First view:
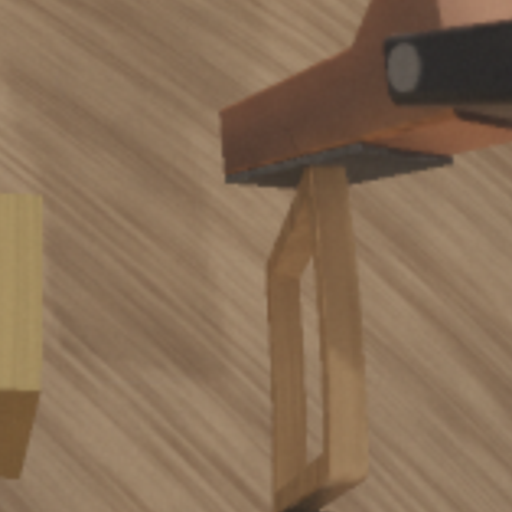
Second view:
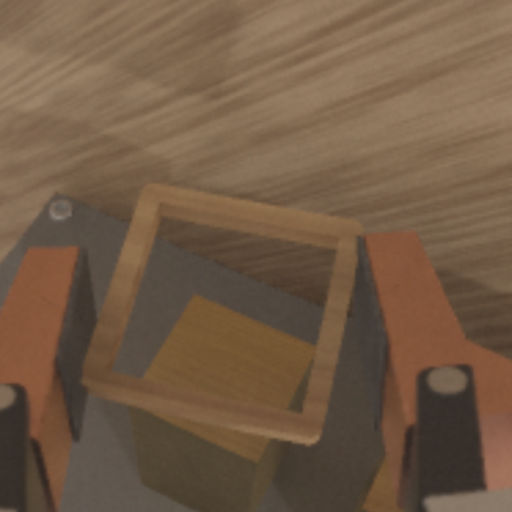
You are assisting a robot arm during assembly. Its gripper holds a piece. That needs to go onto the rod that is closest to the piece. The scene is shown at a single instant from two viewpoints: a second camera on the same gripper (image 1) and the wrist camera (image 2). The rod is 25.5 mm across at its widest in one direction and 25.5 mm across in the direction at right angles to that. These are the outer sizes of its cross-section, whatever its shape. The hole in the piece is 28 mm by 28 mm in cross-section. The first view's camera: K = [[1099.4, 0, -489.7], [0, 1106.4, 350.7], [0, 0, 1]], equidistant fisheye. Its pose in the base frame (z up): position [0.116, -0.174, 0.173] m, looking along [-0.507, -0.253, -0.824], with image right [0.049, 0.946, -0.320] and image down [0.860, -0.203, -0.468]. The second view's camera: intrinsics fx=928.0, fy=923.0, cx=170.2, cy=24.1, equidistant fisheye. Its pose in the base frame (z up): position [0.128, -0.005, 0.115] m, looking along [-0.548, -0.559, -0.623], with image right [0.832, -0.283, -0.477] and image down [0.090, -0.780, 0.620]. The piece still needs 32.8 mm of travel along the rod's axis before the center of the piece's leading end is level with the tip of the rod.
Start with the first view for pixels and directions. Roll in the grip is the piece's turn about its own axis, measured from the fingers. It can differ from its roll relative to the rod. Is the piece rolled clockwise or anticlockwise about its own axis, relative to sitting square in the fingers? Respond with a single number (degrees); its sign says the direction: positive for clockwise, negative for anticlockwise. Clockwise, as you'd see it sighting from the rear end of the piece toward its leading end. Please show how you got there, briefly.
Across its leading end, its midline runs from (284, 218) to (297, 501)
Square in the fingers, that would run from (290, 208) to (290, 502)
So it's rolled about 15° clockwise
Answer: +15

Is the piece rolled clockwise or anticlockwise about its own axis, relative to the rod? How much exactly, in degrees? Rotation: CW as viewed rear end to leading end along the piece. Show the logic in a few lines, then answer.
Across its leading end, its midline runs from (284, 218) to (297, 501)
Matched to the rod, that would run from (279, 232) to (304, 493)
So it's rolled about 13° anticlockwise
Answer: anticlockwise, 13°

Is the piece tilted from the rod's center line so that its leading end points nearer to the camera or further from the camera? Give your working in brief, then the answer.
Leading end at (294, 355)
10 mm back along its center line: (370, 355)
If it were straight, that would be at (367, 360)
The difference has a component of 2.9 px nearer to the camera
At about 2.82 px/mm, that's 2.9 / 2.82 = 1.0 mm
Its rear end leans asin(1.0 / 10) = 6° that way, so its leading end points further from the camera
Answer: further

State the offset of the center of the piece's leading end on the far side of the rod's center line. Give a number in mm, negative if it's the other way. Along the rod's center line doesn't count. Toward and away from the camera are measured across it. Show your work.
The first view: leading end at (294, 355), rod at (33, 342)
The second view: leading end at (227, 314), rod at (224, 375)
Let g be the gap along the axis, d the offset away from the first view's camera, and s the offset downward in the first view
s ≈ -0.6 mm
In the first view it looks 33.1 mm out along the axis: 1.0 g - 0.07 d = 33.1
In the second view it looks 9.2 mm out along the axis: 0.41 g + 0.91 d + 0.09 s = 9.2
Solving: g = 32.8 mm, d = -4.6 mm
Answer: -4.6

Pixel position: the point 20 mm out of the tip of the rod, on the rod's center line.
(188, 353)

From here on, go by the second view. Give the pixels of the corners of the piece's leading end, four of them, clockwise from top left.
(148, 194), (362, 234), (318, 447), (81, 393)

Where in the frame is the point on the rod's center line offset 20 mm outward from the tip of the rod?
(227, 325)

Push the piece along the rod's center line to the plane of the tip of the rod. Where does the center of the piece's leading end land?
(221, 398)

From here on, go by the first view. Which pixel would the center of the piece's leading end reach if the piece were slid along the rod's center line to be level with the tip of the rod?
(36, 337)
